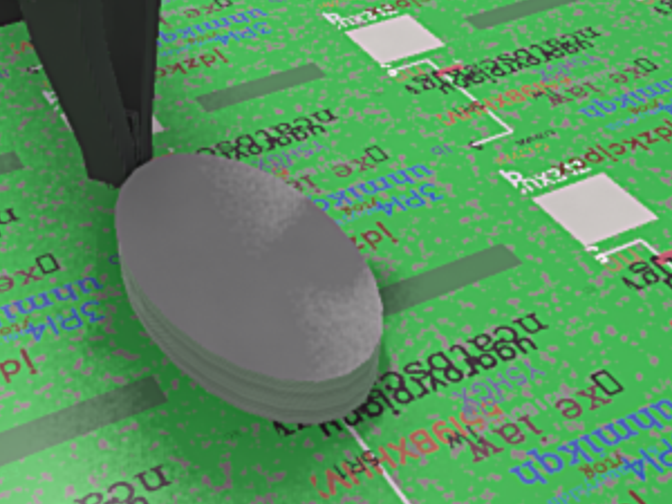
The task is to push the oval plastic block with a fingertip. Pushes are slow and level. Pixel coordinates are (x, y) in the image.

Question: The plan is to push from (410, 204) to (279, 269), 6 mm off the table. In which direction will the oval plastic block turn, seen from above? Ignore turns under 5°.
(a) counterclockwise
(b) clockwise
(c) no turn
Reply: c

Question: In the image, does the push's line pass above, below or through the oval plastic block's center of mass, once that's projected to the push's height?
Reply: Through it

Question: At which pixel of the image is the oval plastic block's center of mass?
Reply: (242, 277)

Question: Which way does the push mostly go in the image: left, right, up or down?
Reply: left
